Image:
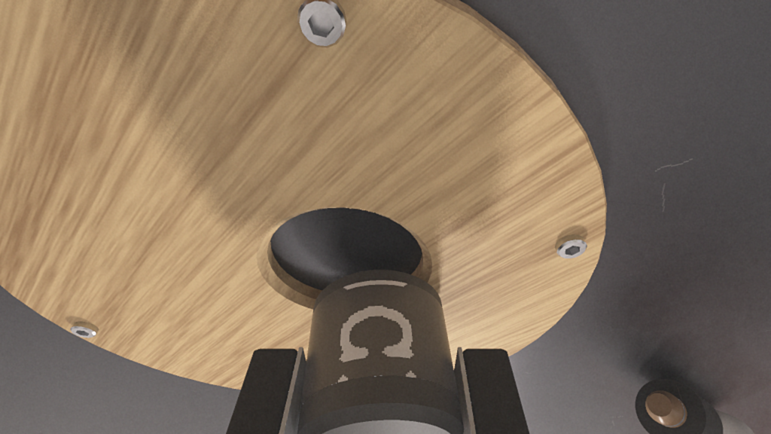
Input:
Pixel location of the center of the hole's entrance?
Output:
(345, 269)
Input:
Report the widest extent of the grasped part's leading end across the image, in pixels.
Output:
111
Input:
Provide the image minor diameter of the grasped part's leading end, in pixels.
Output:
67
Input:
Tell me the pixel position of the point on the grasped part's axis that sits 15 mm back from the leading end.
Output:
(379, 359)
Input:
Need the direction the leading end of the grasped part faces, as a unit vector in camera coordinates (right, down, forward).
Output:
[-0.05, -0.65, 0.76]
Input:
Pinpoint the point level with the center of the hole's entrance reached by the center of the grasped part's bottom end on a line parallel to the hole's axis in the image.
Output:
(378, 300)
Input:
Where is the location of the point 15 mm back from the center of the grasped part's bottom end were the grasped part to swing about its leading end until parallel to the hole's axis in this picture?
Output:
(376, 362)
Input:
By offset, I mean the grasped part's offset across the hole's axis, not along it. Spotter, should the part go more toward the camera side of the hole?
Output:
Yes
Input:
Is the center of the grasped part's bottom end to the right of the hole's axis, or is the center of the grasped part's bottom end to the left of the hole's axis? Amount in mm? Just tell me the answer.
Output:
8.7 mm right
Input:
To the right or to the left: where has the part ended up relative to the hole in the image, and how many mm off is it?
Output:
To the right, 8.7 mm
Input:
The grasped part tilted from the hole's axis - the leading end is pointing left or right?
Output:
left
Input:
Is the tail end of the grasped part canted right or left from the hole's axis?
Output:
right
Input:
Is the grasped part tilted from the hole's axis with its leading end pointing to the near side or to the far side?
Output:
far side
